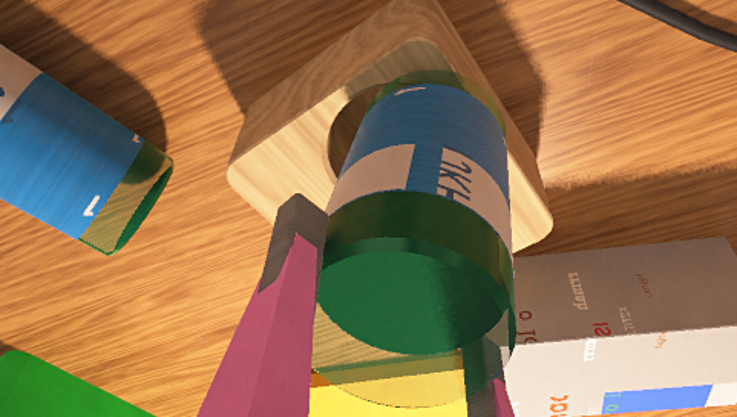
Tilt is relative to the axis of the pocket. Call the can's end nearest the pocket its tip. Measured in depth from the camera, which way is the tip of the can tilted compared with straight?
Away from the camera

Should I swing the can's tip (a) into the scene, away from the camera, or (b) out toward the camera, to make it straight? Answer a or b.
b

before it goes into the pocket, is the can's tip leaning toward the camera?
no

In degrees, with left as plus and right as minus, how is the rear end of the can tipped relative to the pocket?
+6°

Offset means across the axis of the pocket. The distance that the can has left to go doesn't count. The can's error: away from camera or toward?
Toward the camera.

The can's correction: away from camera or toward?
Away from the camera.

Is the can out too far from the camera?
No

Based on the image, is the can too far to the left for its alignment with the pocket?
No
